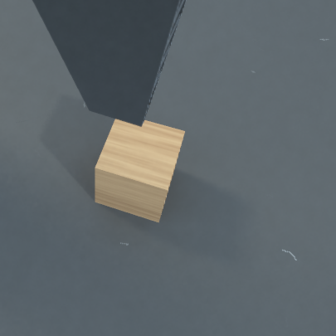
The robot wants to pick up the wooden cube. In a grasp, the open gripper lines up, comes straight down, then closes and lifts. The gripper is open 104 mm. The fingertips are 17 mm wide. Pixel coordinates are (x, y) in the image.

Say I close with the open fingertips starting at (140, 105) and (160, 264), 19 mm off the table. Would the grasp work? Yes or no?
Yes
